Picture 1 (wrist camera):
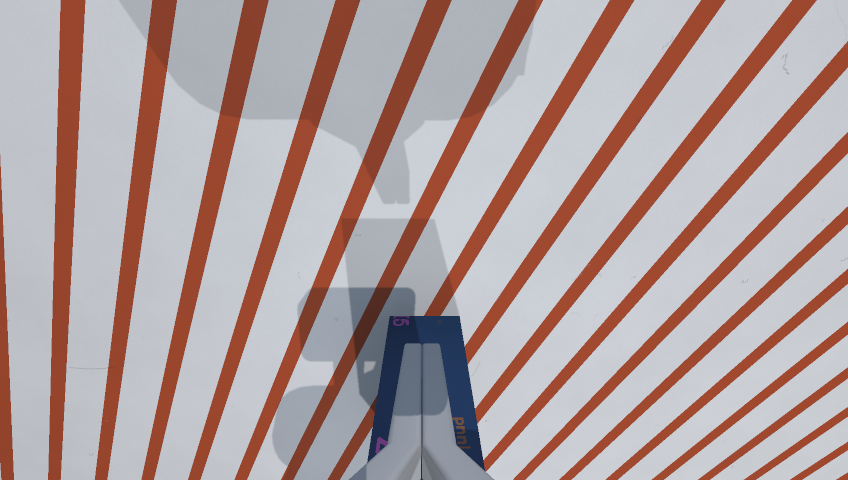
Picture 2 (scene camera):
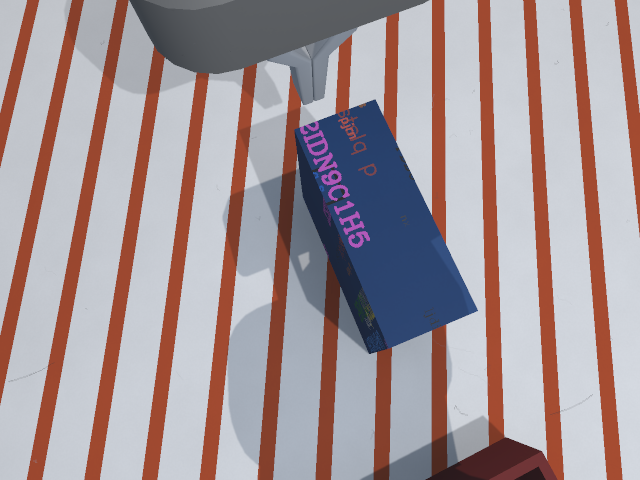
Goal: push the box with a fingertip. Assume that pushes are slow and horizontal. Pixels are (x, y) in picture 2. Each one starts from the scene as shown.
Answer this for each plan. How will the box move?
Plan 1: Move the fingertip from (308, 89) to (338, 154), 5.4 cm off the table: It slides along with almost no turn.
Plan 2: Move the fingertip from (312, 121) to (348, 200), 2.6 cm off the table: It slides along with almost no turn.
